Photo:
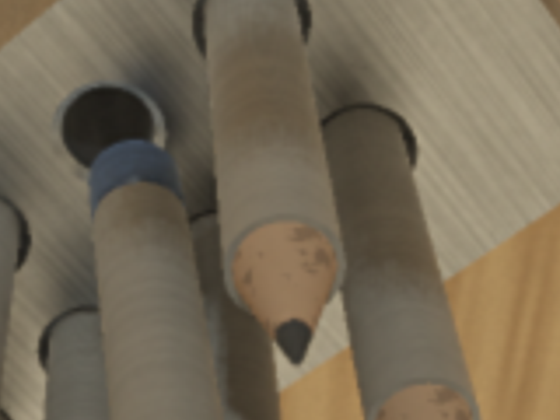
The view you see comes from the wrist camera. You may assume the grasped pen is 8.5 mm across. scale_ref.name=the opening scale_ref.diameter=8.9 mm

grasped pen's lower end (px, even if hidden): (133, 176)
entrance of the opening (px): (108, 134)
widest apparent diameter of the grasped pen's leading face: 70 px
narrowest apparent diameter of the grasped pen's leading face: 62 px
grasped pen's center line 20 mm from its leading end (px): (149, 295)
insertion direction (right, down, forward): [-0.01, -0.61, 0.80]
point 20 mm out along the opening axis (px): (104, 235)
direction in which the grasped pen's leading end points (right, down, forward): [-0.08, -0.65, 0.76]

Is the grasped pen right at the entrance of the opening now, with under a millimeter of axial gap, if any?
no
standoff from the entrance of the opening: 4.8 mm
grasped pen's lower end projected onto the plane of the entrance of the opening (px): (133, 153)
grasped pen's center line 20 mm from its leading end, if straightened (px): (132, 284)
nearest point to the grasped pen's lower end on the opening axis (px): (107, 157)

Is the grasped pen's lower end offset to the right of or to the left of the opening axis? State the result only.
right

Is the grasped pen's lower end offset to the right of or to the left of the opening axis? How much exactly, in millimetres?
2.5 mm right

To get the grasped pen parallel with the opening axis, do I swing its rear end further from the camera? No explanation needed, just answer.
no

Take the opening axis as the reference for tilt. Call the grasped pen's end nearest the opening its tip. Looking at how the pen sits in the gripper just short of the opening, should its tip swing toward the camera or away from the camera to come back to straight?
Its tip should swing 3° away from the camera.

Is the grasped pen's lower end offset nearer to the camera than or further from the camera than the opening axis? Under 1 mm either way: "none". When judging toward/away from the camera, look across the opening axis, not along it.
further

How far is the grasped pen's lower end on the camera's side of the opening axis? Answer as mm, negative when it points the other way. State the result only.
-1.8
